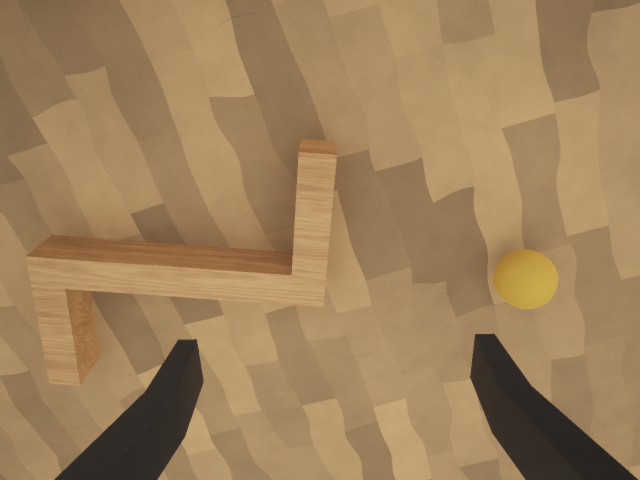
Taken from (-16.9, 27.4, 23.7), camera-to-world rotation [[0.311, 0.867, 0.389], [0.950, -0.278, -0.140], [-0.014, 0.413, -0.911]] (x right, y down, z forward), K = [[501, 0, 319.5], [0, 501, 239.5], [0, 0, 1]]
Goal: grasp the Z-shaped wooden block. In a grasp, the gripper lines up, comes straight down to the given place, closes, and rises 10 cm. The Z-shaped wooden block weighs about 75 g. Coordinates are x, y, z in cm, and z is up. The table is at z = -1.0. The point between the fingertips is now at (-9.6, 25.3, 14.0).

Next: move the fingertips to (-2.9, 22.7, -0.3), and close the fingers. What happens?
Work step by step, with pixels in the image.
Open fingertips: (265, 304) and (382, 302)
Their height above the table: 0.7 cm
Way in: clear.
Between the pads: nothing. They close 0.3 cm to the side of it.
Answer: The fingers miss it, and close on air.

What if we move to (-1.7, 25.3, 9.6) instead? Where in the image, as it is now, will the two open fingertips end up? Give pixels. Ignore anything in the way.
(310, 448) and (482, 446)

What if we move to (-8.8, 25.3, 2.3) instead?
(266, 214) and (408, 211)

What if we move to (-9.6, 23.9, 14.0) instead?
(149, 374) and (416, 370)

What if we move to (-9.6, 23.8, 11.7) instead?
(170, 324) and (399, 320)
